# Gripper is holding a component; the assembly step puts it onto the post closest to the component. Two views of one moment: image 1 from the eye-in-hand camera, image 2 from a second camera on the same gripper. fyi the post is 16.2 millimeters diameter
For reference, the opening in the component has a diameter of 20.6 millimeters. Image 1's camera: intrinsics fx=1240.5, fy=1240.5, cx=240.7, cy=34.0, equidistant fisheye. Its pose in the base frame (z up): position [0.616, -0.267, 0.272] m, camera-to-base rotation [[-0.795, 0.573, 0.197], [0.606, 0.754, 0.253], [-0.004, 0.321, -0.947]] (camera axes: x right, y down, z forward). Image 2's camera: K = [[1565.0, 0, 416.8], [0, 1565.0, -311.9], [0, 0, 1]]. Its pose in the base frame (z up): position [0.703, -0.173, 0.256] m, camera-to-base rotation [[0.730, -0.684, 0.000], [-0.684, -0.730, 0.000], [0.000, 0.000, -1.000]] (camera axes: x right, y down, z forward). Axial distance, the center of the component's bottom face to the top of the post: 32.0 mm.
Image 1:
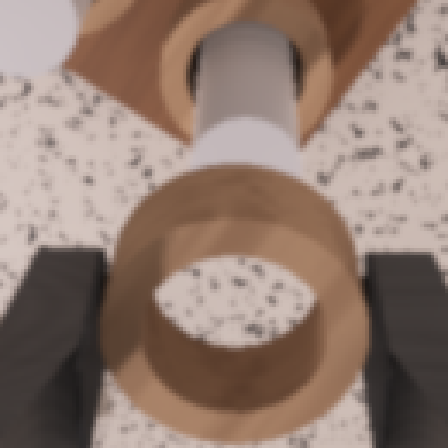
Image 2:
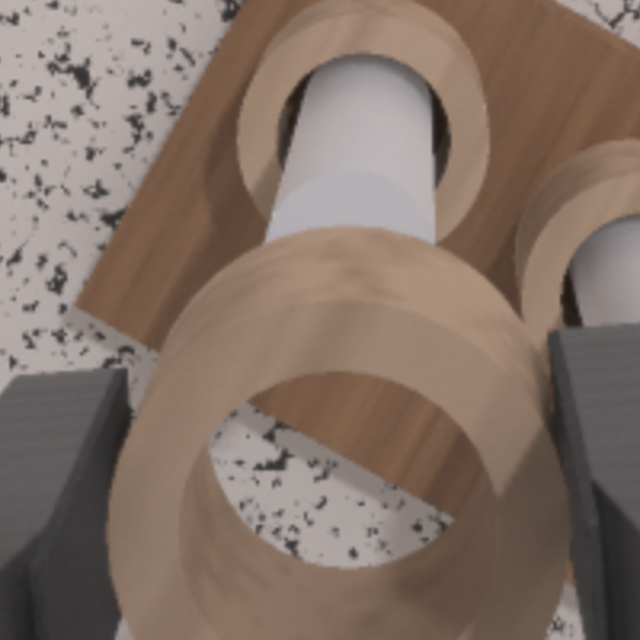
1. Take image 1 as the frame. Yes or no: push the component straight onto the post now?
Yes. It's lined up and straight, so push it straight on.
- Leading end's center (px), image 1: (235, 274)
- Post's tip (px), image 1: (245, 169)
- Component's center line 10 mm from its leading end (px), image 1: (234, 318)
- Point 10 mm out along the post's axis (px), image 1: (245, 200)
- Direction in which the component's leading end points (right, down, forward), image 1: [0.00, -0.32, 0.95]
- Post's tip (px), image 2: (349, 256)
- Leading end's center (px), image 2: (348, 427)
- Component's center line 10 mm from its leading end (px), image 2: (342, 497)
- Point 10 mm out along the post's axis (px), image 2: (344, 298)
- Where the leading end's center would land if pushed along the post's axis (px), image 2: (363, 265)
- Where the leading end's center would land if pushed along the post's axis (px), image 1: (237, 163)
